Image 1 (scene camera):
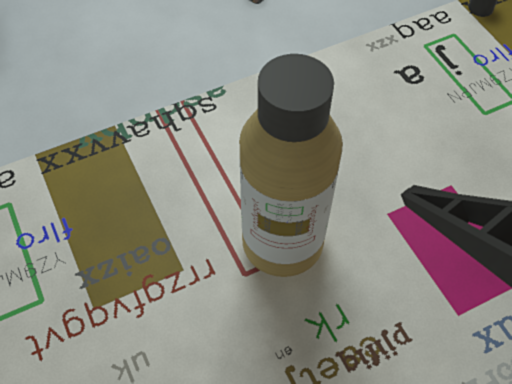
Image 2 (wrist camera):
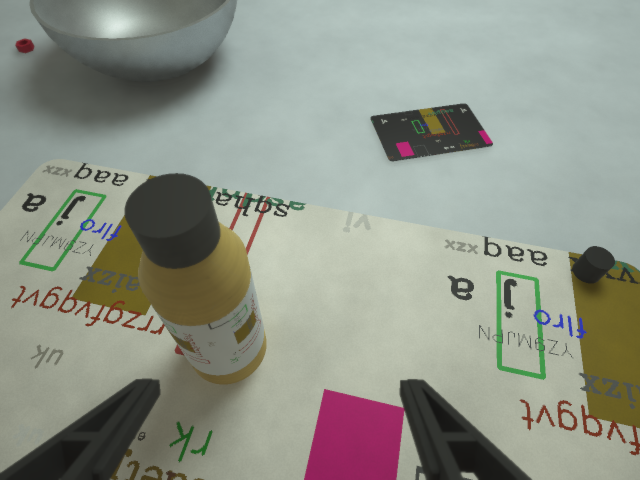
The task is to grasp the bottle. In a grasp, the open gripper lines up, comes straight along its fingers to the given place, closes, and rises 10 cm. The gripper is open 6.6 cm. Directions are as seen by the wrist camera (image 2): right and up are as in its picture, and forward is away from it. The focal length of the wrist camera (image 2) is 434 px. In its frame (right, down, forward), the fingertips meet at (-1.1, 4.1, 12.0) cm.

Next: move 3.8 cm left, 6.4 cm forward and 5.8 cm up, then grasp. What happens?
It's held firmly, and lifts cleanly.

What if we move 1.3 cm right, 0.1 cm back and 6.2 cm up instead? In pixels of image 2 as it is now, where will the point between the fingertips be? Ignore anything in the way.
(328, 162)

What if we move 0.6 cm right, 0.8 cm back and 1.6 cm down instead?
(301, 457)
